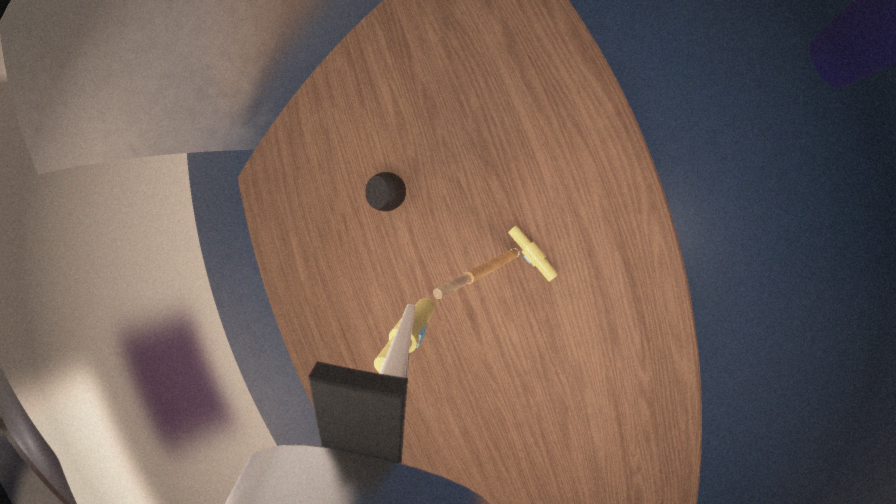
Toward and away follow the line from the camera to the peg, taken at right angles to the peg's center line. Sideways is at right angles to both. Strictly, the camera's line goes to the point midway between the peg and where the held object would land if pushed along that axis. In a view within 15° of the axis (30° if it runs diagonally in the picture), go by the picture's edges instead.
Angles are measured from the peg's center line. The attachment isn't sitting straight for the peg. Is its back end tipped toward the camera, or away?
Toward
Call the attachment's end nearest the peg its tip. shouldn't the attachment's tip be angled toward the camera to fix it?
yes
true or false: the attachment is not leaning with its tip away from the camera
false
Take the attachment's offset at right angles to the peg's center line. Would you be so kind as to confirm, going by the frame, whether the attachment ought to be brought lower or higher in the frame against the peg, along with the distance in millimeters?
Higher, 4 mm
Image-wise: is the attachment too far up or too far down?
Too far down
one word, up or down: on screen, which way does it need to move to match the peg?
up
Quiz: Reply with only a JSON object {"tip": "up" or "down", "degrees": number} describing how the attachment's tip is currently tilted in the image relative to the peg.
{"tip": "up", "degrees": 14}
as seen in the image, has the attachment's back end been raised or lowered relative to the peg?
it's been lowered.
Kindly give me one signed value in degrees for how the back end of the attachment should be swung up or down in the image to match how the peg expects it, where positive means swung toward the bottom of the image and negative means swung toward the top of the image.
-14°
